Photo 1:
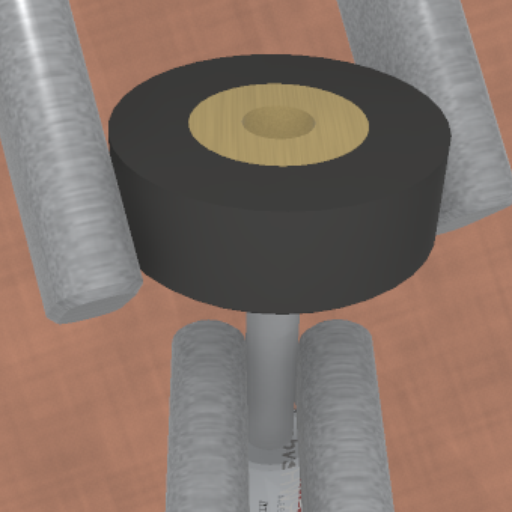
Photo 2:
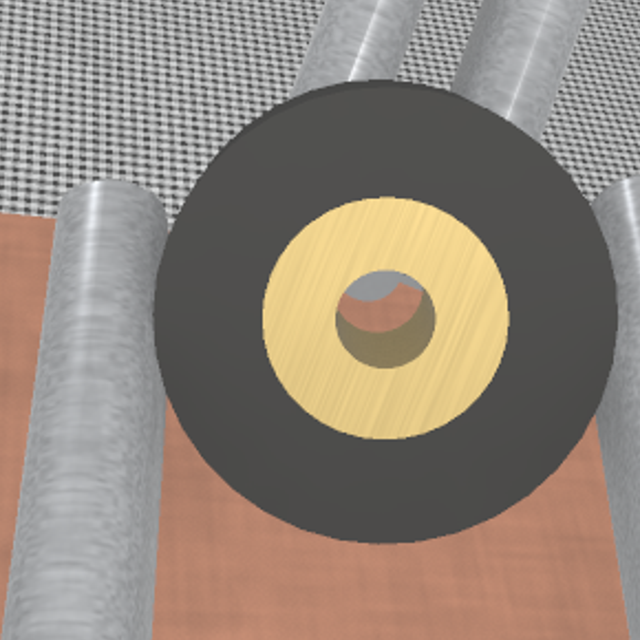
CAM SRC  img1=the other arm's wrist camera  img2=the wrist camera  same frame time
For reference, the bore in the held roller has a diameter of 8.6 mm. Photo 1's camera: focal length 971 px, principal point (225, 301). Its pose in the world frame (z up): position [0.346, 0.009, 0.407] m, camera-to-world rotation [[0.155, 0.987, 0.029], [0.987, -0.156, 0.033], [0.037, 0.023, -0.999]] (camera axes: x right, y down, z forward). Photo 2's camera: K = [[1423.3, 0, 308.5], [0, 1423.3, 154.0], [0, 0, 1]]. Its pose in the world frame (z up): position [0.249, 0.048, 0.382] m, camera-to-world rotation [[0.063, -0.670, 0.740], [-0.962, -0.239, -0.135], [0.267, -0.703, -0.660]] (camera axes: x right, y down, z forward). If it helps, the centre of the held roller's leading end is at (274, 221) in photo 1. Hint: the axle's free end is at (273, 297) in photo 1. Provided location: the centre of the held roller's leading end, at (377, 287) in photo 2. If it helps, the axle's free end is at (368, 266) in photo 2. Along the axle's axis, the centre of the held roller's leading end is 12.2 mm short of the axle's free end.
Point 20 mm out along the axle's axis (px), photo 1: (278, 164)
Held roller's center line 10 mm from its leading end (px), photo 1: (277, 149)
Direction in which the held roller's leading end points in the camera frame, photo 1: [0.00, 0.80, 0.60]
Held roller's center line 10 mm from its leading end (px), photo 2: (383, 310)
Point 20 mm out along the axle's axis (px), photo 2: (378, 308)
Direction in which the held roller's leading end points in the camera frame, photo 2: [0.00, -0.10, 0.99]
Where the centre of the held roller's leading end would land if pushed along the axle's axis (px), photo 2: (371, 264)
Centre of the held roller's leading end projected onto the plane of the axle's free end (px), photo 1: (271, 299)
